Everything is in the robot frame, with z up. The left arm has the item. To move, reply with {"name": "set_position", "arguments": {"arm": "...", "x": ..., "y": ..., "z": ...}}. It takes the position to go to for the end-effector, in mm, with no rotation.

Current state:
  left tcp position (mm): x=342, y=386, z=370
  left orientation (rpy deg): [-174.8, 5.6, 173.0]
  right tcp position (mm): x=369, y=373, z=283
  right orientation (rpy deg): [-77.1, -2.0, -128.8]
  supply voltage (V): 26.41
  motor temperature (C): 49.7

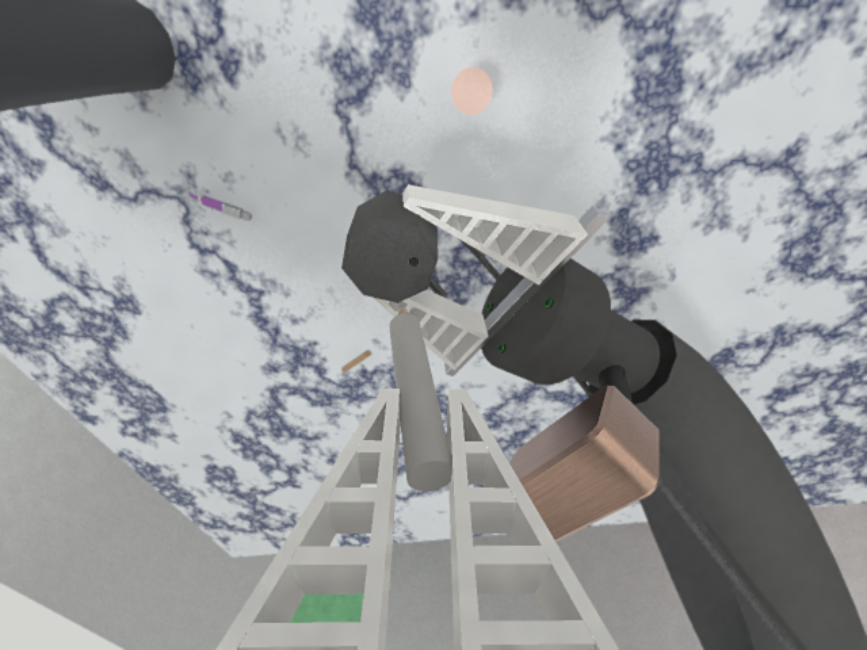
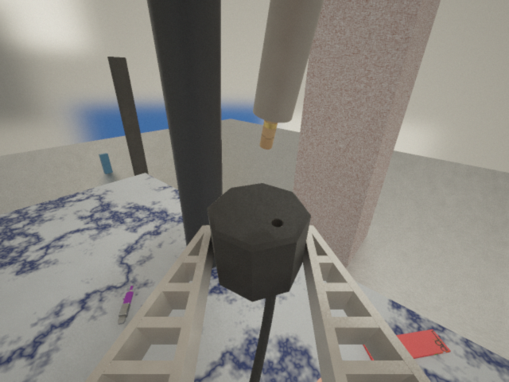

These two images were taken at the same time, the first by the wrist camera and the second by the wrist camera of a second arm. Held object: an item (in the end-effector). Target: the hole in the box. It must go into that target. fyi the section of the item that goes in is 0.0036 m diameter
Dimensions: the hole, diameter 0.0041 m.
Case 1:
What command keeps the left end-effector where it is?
{"name": "set_position", "arguments": {"arm": "left", "x": 342, "y": 386, "z": 370}}
